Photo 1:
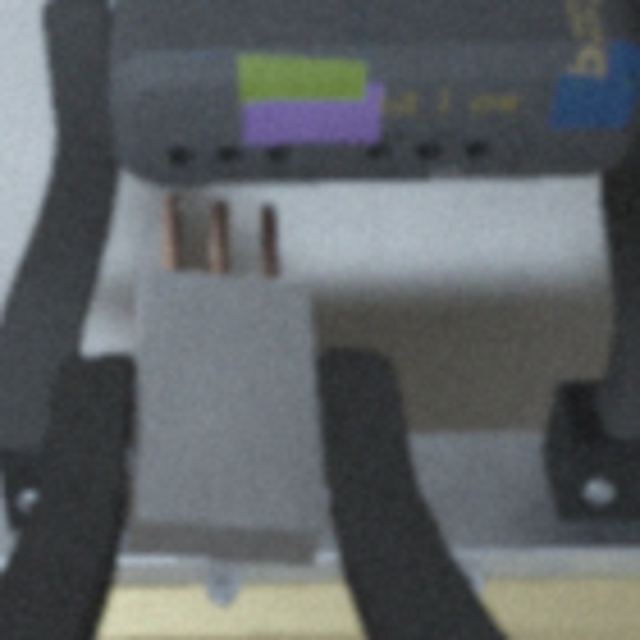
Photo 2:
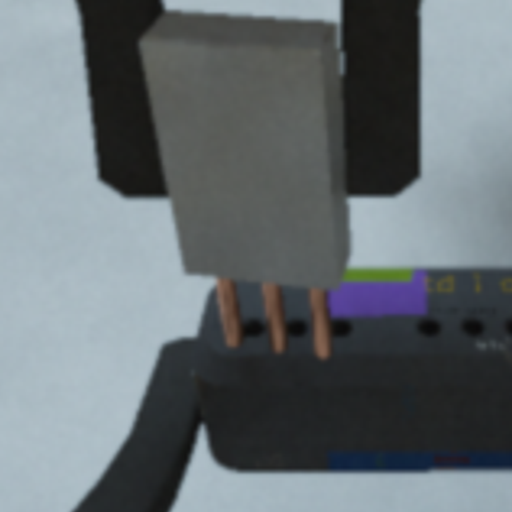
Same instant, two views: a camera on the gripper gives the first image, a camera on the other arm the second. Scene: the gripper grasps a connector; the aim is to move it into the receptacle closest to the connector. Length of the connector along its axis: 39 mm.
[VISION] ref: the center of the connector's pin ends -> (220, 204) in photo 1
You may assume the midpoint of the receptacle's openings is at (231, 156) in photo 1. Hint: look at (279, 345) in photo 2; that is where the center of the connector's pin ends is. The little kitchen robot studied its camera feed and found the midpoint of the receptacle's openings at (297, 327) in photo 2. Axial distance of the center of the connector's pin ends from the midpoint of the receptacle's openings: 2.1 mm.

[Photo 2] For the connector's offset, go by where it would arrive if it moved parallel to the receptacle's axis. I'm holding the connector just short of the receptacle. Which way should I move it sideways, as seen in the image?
Right.
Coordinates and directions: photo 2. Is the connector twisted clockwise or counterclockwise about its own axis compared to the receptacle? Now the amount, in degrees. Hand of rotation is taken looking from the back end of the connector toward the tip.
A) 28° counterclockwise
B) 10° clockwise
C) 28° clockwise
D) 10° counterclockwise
B
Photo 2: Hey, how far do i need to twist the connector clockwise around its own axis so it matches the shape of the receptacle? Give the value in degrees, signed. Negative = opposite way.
-10
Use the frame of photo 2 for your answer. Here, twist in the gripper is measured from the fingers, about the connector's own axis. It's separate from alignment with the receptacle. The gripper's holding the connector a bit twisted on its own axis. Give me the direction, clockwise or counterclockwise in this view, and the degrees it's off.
Clockwise, 10°
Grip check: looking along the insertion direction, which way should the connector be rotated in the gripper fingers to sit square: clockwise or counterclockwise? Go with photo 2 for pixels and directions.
Counterclockwise
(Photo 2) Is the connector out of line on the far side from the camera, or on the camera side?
On the camera side, 5 mm.
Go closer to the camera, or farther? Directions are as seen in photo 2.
Farther.
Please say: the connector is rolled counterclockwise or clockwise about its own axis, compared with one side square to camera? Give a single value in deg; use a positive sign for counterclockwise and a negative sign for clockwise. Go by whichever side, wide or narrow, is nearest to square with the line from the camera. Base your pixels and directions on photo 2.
-21
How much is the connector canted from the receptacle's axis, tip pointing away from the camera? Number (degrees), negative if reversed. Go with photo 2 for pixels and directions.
0
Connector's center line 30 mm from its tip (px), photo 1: (225, 456)
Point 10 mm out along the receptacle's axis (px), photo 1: (233, 230)
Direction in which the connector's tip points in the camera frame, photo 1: [-0.01, -0.72, 0.70]
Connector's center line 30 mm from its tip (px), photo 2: (250, 113)
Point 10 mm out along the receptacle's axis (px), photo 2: (289, 260)
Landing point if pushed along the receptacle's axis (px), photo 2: (281, 359)
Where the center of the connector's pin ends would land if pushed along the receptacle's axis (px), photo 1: (219, 189)
